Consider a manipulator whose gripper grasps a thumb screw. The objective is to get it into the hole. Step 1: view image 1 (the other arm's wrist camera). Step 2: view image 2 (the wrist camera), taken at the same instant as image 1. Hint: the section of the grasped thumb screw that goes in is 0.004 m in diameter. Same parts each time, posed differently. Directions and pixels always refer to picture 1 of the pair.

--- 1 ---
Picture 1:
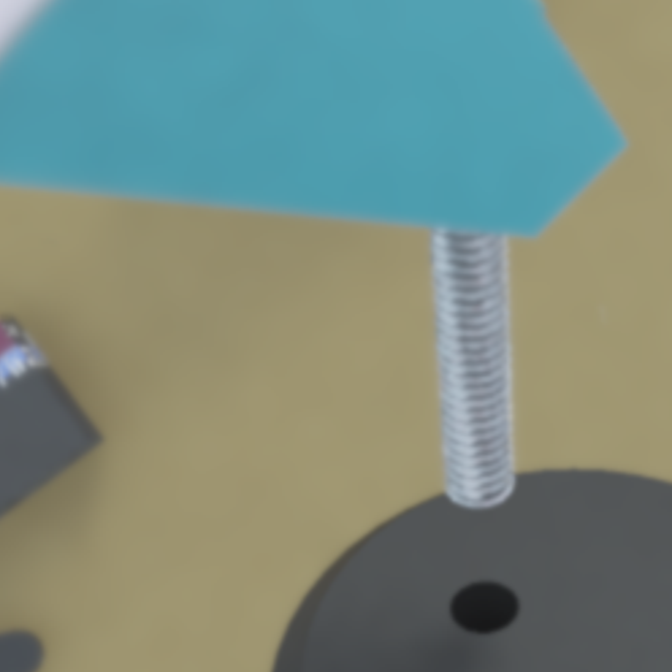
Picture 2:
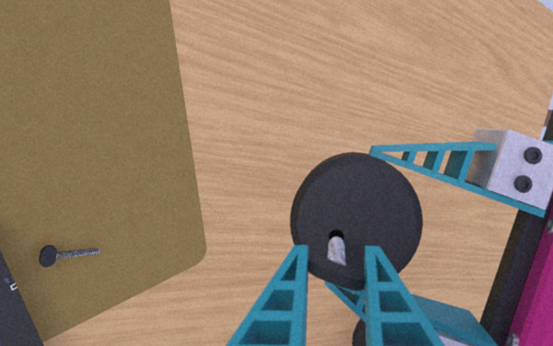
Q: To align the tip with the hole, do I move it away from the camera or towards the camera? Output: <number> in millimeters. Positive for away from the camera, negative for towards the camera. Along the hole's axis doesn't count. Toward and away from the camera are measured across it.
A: 0.0

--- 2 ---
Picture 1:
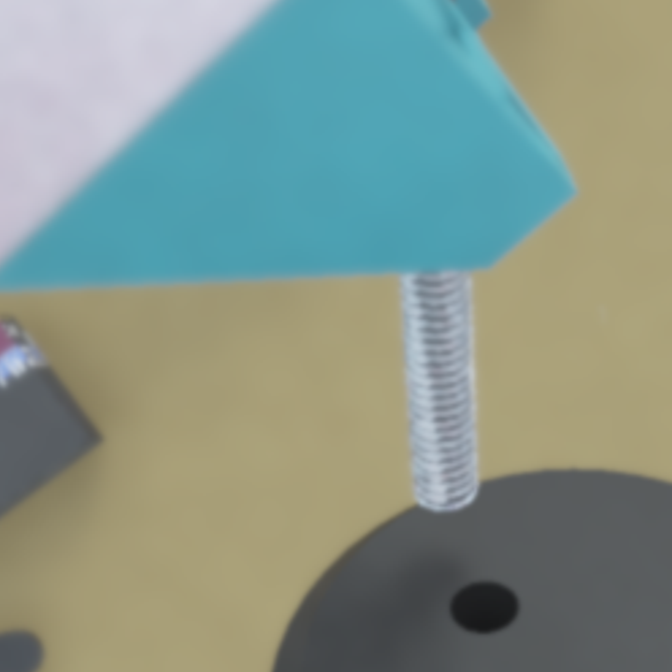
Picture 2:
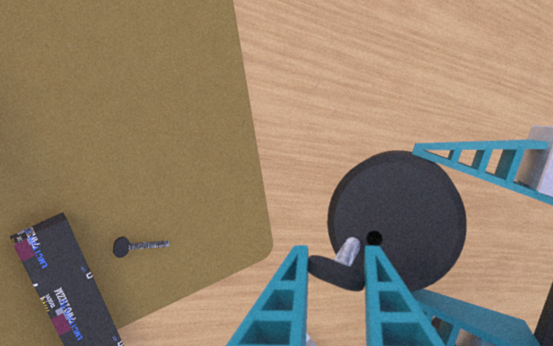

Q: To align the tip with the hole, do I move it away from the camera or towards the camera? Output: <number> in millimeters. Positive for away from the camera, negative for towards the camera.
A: -4.7

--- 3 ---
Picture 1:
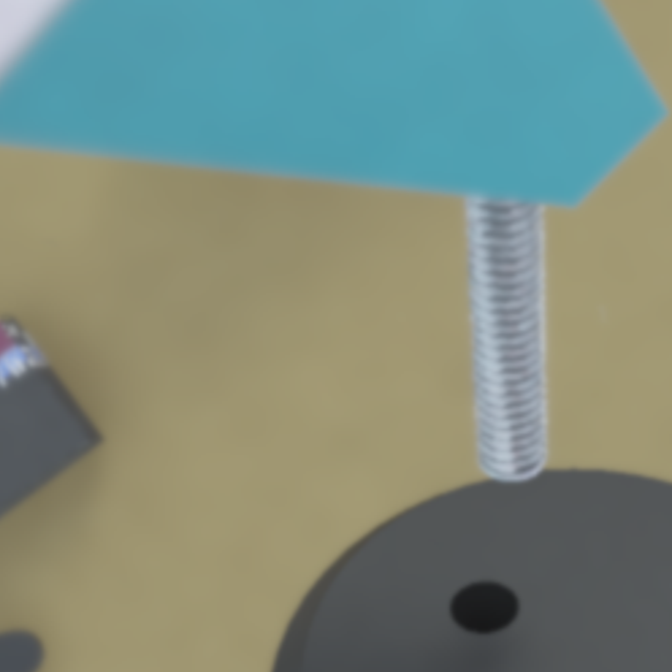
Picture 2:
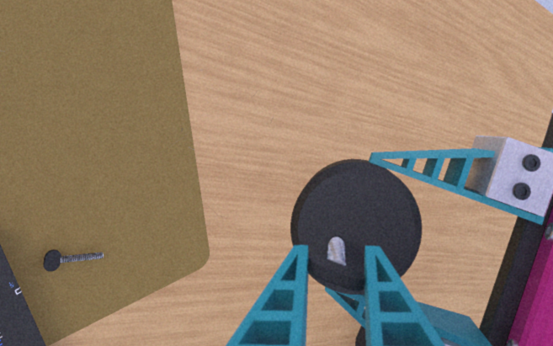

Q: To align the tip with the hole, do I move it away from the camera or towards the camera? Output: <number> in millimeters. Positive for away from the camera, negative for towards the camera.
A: -0.5
